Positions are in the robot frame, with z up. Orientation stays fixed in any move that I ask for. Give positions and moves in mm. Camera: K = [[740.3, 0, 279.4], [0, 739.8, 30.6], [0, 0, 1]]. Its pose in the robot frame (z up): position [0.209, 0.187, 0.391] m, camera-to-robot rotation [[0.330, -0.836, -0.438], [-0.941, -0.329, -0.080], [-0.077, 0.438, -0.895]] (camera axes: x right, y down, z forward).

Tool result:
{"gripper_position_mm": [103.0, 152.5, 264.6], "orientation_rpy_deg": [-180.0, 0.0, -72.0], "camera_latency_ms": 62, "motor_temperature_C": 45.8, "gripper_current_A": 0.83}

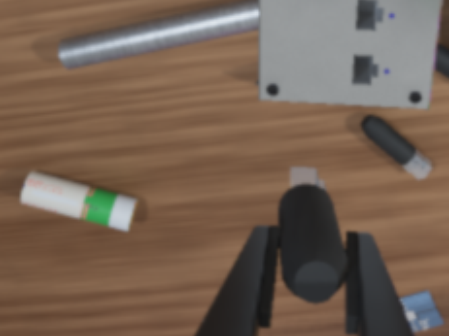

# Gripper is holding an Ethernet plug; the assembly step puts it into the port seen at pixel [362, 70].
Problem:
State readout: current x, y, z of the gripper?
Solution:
[103.0, 152.5, 264.6]
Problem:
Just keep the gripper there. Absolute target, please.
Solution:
[103.0, 152.5, 264.6]
